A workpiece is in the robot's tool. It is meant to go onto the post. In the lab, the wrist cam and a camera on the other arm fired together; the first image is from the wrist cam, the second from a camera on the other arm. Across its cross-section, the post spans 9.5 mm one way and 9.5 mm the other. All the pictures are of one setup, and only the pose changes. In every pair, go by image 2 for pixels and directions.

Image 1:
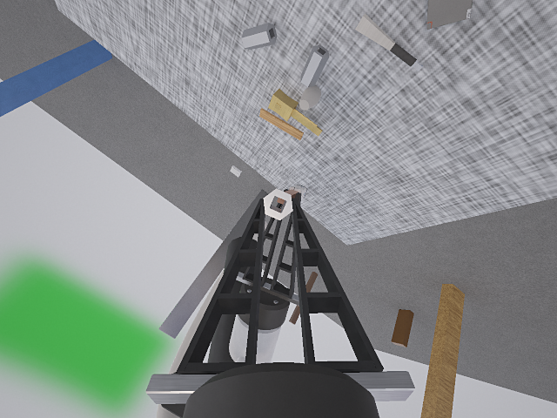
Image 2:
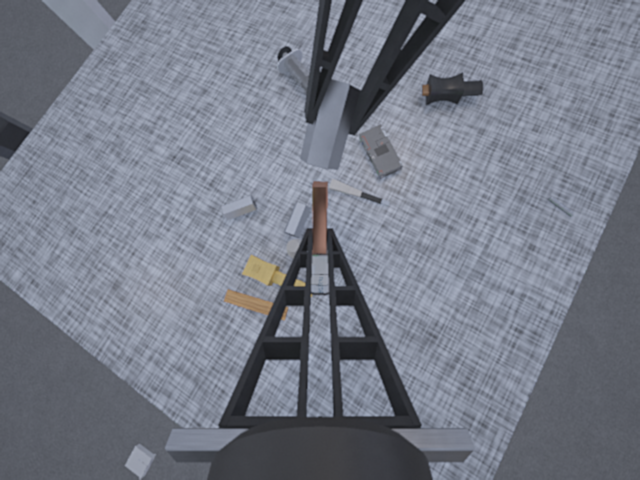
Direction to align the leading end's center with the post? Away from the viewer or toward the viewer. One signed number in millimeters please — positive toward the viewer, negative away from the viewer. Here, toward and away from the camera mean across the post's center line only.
-1.5
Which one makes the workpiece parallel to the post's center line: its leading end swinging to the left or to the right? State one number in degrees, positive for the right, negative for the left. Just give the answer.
14
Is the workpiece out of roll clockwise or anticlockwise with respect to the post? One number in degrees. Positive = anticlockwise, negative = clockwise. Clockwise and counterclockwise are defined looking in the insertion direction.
-4
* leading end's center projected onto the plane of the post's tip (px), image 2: (319, 185)

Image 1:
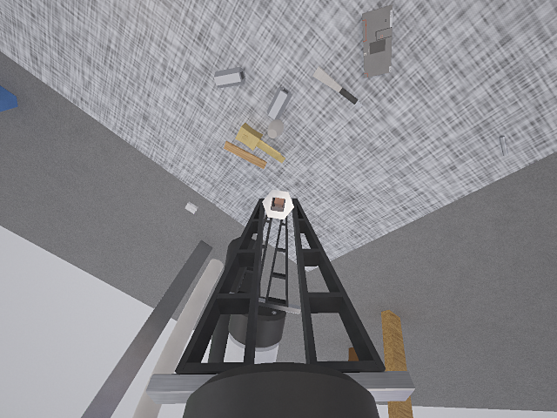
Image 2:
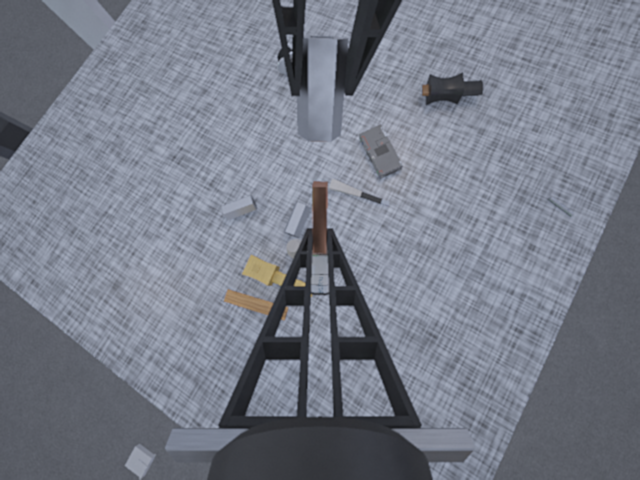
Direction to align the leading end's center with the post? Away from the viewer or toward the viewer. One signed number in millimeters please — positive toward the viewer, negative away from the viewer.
-4.9
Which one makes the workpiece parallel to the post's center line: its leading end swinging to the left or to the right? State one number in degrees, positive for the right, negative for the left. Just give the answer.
2
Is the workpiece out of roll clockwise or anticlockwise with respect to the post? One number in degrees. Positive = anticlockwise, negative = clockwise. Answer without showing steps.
5
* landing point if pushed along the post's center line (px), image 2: (319, 187)

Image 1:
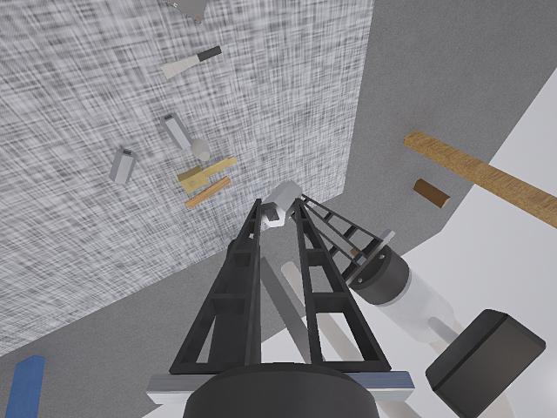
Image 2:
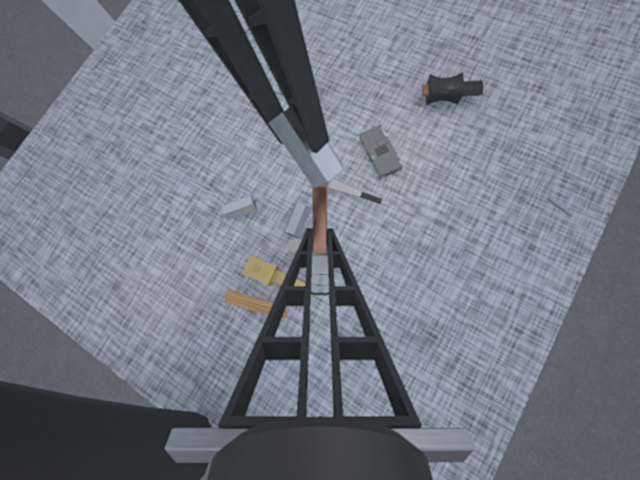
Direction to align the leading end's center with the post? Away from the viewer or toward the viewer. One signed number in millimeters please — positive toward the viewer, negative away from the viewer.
-1.5
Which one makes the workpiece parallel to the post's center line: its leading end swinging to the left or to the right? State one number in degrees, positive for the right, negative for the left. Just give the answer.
-33
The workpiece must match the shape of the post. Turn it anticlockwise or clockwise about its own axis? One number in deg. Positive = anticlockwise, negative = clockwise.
27
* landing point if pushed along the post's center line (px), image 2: (327, 185)

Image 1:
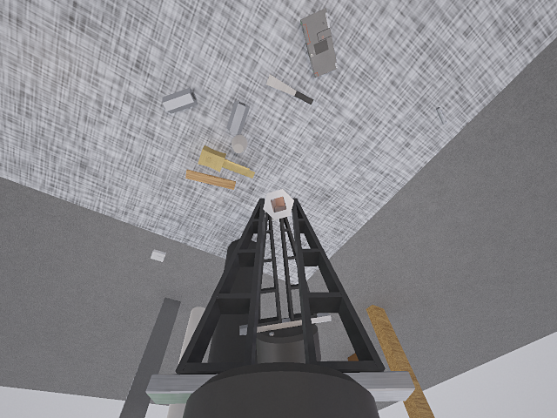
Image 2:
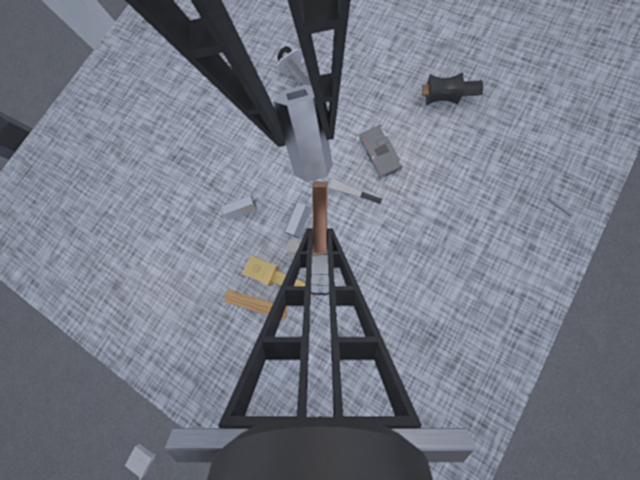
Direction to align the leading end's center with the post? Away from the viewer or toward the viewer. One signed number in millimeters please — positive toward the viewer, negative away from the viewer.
-2.7
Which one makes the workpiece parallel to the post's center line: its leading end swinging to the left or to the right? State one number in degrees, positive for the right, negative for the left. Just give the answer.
-10
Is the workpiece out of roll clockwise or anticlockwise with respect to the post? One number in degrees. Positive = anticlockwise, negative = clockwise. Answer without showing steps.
15
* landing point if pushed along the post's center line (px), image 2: (314, 185)
